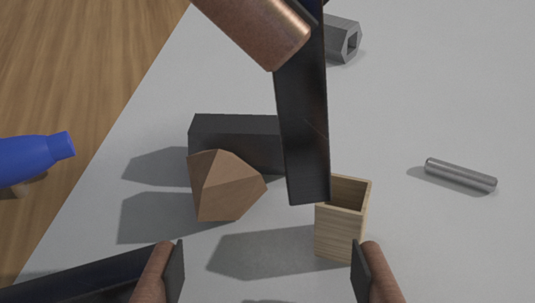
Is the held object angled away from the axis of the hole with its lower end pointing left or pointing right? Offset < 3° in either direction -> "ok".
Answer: right

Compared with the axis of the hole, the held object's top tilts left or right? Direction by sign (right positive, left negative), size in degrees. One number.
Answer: -4

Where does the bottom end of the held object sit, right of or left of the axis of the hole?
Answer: left

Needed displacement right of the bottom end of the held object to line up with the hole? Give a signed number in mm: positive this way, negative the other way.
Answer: 13.1

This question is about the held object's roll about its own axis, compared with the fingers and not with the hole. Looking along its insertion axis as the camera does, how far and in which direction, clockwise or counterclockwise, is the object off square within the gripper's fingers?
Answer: It's 24° counterclockwise off square in the fingers.

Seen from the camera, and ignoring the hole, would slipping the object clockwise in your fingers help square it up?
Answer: Yes

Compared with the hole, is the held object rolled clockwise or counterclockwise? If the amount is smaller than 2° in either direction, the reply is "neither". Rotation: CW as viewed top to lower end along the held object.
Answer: counterclockwise

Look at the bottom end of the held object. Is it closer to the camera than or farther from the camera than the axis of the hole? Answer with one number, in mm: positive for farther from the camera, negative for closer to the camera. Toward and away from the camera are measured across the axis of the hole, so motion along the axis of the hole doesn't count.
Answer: -9.1

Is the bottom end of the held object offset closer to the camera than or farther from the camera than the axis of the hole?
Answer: closer

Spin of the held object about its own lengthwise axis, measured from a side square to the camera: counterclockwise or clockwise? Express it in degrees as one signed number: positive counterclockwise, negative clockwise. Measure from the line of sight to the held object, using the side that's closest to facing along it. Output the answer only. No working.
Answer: 4

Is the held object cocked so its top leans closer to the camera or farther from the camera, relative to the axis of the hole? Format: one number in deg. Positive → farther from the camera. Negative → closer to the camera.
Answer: 4

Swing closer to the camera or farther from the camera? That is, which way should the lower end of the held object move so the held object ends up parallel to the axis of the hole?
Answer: farther

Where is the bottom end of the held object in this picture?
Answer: [308, 189]

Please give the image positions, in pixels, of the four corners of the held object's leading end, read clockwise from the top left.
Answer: [285, 178], [325, 173], [332, 200], [289, 206]

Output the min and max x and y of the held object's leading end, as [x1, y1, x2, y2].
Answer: [285, 173, 332, 206]

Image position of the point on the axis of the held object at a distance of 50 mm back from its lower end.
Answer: [296, 59]

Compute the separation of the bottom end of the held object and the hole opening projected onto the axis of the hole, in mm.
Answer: 10.3 mm

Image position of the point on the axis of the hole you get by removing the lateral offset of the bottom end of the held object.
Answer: [345, 173]

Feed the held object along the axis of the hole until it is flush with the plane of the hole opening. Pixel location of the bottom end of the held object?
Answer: [308, 208]

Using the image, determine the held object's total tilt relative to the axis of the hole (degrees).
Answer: 6°
